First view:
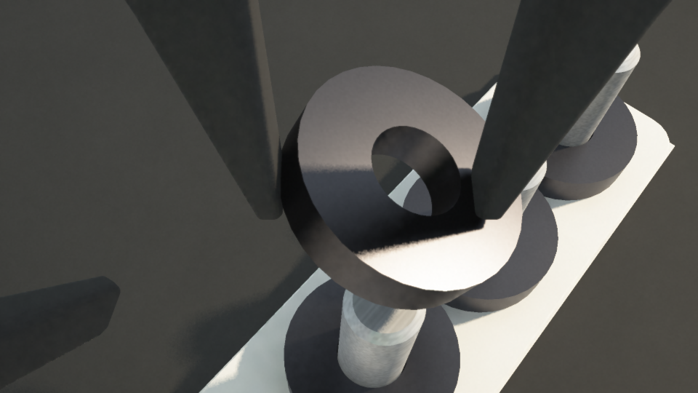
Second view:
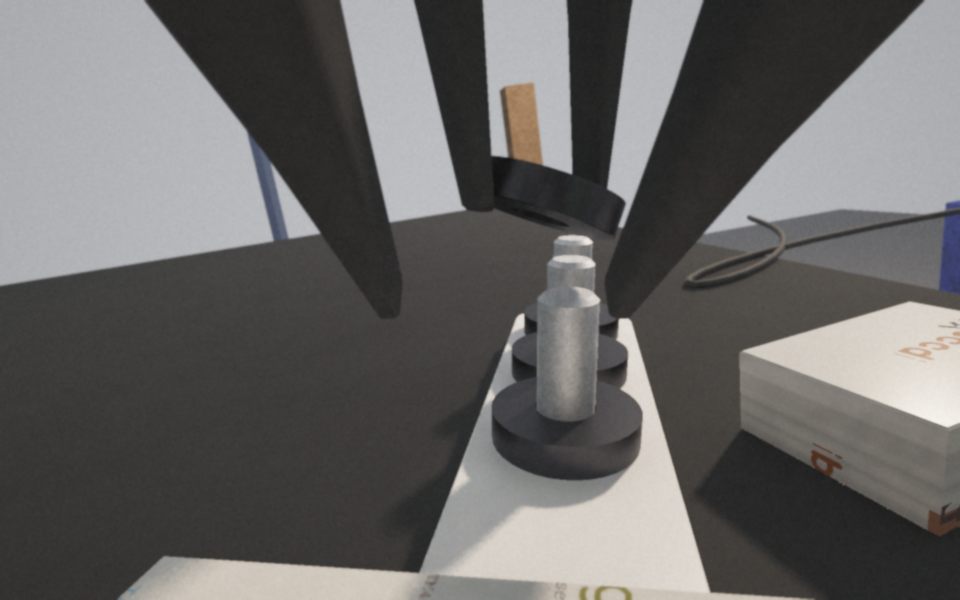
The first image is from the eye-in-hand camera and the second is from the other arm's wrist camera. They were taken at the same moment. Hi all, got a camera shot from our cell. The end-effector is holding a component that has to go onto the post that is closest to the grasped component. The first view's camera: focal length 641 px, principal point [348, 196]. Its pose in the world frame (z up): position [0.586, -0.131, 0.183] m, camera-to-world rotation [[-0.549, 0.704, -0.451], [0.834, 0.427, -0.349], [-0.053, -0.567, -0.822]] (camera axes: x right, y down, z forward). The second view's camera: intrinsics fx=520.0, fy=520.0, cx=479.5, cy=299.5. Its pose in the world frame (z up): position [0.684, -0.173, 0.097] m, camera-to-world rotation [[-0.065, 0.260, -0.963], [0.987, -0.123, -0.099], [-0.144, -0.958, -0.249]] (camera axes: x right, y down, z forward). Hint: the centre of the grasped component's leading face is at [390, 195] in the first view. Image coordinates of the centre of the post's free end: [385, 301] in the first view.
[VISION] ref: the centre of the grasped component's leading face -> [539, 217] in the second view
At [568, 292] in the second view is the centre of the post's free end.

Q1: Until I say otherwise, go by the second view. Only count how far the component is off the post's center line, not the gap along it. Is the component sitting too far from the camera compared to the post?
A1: Yes

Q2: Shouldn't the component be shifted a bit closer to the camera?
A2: Yes
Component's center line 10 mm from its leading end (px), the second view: [550, 185]
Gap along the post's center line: 21 mm
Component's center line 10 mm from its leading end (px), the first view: [415, 171]
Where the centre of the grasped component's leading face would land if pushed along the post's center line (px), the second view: [539, 283]

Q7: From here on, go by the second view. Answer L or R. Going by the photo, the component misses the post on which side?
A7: L
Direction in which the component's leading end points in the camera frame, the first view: [-0.41, 0.45, 0.79]
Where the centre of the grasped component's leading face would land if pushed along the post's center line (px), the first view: [381, 242]
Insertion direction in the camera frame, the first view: [-0.04, 0.50, 0.87]
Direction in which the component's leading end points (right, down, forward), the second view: [-0.30, 0.95, 0.08]

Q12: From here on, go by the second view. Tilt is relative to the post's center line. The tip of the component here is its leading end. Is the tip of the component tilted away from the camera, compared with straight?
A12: No

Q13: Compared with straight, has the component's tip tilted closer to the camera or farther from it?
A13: Closer to the camera.

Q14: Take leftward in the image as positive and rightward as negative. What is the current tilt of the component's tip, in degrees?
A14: 17°

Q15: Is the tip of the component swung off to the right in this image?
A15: No.
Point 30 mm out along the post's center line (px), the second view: [571, 187]
